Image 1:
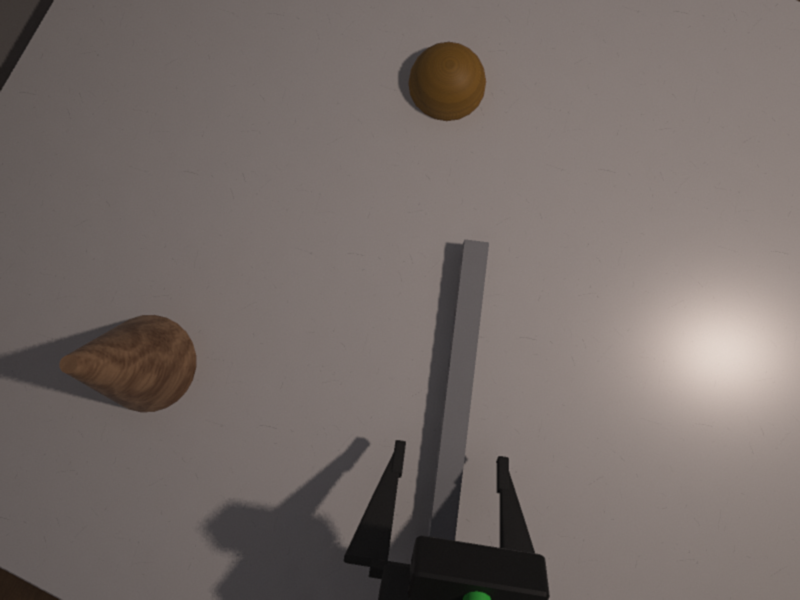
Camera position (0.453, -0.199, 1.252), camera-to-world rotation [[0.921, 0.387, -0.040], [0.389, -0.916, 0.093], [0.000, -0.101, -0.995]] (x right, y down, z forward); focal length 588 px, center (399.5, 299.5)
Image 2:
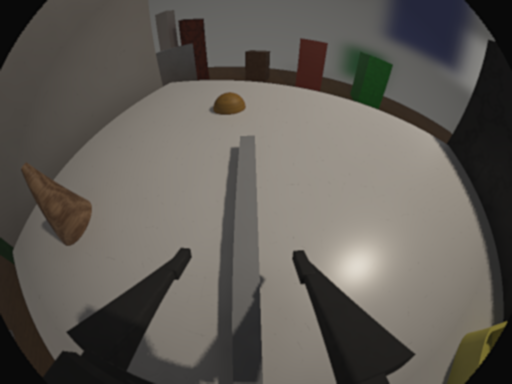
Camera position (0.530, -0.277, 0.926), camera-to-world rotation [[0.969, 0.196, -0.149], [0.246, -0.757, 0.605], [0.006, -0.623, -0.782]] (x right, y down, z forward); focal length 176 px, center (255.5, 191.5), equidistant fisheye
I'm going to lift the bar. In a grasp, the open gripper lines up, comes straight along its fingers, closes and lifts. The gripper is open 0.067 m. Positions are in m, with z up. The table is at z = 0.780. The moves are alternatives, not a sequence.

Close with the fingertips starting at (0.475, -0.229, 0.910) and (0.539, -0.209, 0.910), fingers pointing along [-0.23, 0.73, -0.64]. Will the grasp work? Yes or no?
No

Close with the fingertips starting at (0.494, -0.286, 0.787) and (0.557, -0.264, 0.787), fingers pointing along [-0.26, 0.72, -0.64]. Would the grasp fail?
No

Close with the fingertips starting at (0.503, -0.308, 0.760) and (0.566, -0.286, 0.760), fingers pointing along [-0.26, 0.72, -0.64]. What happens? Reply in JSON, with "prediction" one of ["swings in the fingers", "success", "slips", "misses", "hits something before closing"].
{"prediction": "hits something before closing"}

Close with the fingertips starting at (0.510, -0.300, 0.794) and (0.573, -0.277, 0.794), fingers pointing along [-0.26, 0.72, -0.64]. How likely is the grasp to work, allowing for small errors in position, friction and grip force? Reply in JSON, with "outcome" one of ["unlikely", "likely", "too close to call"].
{"outcome": "likely"}

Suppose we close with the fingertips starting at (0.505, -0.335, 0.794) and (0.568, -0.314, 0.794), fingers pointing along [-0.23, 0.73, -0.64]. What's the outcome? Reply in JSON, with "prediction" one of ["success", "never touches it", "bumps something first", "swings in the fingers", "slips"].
{"prediction": "success"}

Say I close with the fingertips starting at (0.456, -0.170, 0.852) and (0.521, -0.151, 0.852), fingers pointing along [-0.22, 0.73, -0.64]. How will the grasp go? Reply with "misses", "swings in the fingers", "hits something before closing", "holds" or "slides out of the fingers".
misses

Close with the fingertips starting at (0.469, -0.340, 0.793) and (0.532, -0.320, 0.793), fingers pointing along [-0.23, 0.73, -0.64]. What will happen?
A finger hits the bar on the way in.

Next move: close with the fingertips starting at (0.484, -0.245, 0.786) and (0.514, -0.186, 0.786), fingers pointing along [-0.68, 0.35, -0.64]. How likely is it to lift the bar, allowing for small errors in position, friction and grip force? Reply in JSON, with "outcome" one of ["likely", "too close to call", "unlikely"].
{"outcome": "too close to call"}
